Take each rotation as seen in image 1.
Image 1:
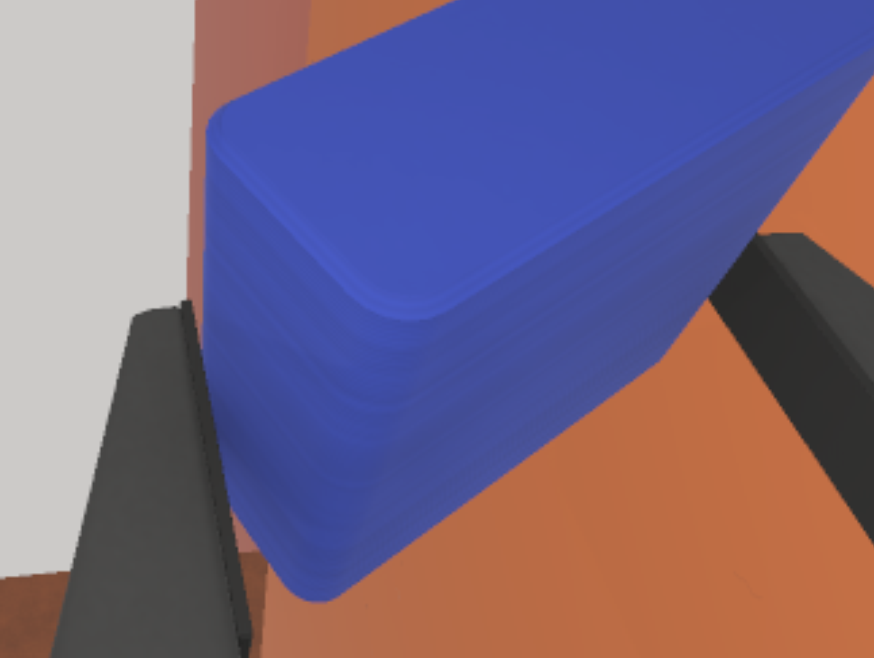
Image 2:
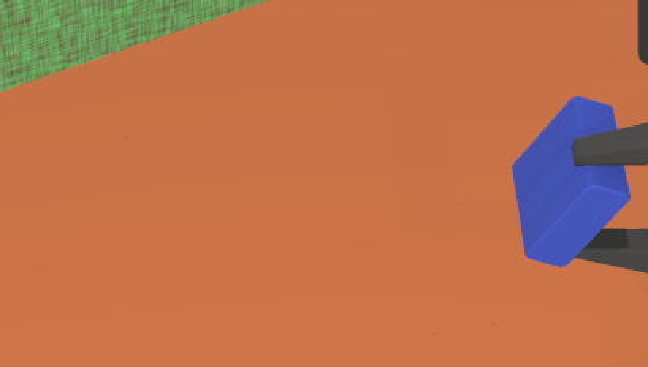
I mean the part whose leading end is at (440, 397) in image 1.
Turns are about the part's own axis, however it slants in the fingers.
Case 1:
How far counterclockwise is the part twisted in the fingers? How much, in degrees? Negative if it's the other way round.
25

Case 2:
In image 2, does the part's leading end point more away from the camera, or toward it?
Toward
